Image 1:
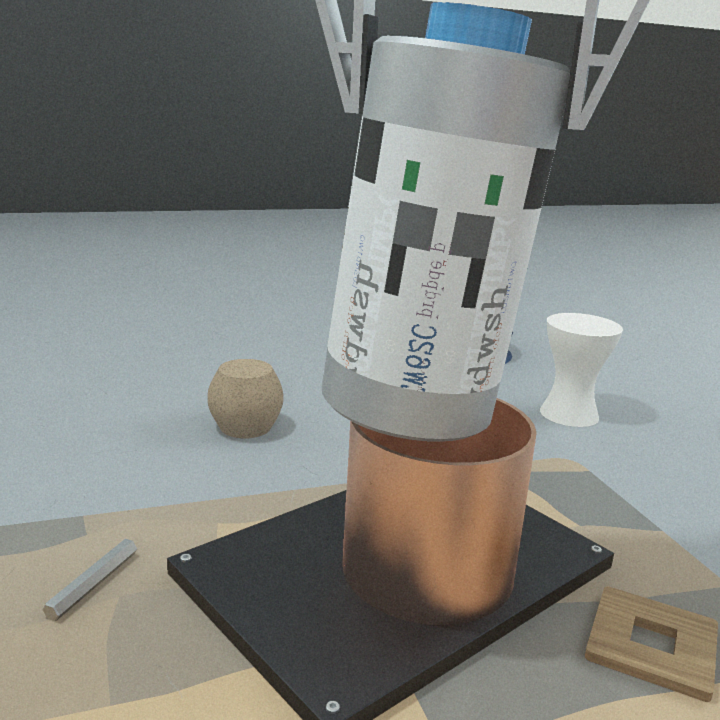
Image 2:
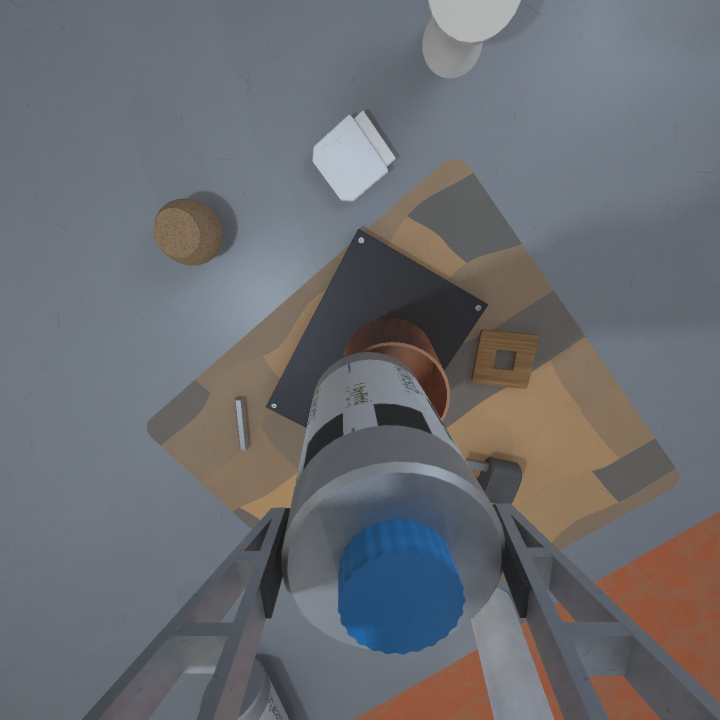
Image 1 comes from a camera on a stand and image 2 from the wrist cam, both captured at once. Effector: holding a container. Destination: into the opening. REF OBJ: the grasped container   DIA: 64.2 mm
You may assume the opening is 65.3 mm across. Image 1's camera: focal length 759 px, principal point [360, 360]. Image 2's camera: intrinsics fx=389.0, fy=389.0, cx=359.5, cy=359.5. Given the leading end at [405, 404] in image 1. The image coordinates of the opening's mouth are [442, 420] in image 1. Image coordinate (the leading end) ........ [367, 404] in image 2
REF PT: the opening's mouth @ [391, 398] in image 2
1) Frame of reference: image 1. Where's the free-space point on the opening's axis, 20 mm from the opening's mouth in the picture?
[447, 370]
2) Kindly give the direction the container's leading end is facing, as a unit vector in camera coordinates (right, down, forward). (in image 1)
[-0.16, 0.93, 0.33]
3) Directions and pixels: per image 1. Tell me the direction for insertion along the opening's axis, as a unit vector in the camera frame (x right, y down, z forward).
[-0.05, 0.93, 0.35]
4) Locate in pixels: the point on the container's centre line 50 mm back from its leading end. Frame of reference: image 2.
[374, 444]
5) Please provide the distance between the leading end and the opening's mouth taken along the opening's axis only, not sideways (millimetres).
4.3 mm
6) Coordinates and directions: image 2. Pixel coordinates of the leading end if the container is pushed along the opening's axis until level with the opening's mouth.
[367, 401]
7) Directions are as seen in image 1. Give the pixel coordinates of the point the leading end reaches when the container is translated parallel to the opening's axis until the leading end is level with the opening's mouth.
[404, 415]
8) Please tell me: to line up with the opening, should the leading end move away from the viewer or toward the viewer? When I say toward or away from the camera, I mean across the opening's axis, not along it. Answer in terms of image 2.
toward
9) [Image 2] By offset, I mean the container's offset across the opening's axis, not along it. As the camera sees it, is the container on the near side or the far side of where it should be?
the far side
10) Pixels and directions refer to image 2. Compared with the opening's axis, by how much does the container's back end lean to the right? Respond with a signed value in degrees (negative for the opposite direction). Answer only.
5.1
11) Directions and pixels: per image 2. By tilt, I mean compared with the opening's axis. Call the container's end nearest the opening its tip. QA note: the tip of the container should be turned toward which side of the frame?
Right
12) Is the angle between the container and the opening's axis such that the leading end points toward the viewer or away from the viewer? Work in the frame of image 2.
away
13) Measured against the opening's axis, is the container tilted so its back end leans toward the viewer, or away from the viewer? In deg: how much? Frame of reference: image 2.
toward, 3.2 degrees
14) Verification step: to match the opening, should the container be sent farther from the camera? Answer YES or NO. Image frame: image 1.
NO
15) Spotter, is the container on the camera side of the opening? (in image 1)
No
